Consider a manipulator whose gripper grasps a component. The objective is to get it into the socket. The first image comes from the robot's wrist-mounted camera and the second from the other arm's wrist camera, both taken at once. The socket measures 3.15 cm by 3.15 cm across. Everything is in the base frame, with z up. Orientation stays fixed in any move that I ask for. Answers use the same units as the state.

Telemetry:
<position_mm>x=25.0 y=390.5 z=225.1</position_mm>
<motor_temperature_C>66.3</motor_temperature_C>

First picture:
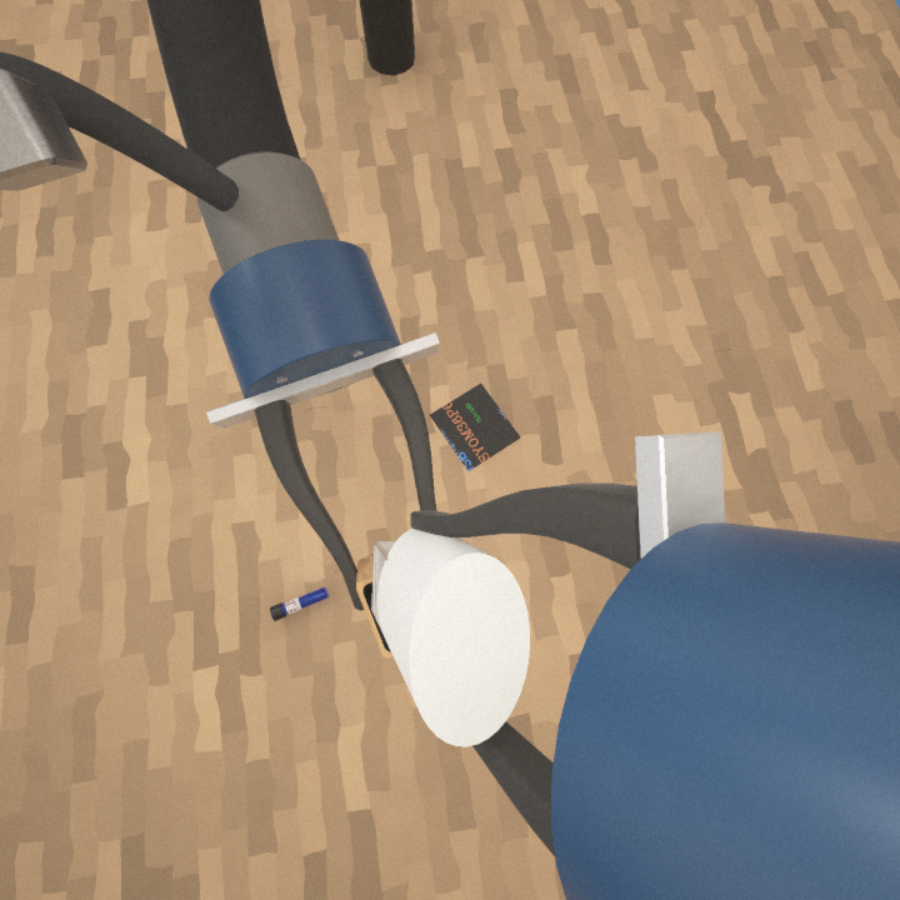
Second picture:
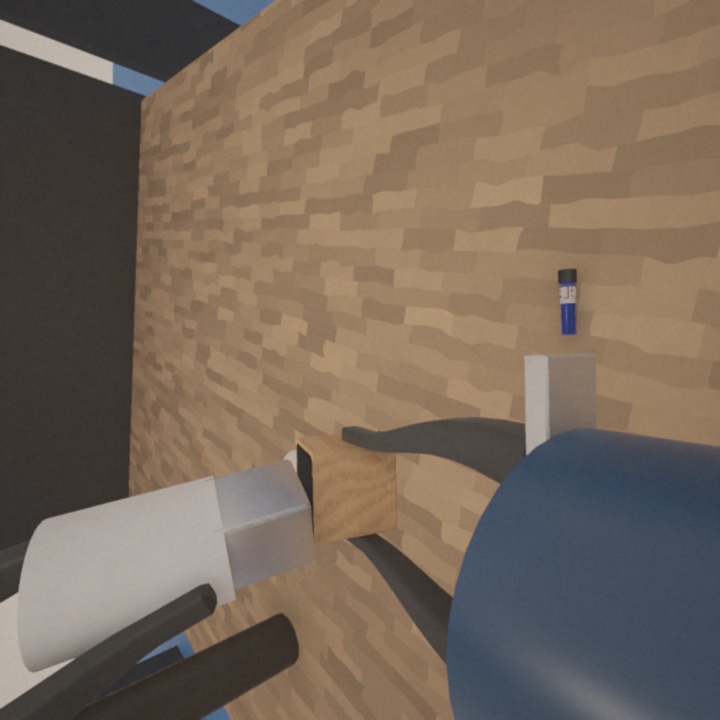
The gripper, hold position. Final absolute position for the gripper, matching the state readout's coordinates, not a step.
x=25.0 y=390.5 z=225.1
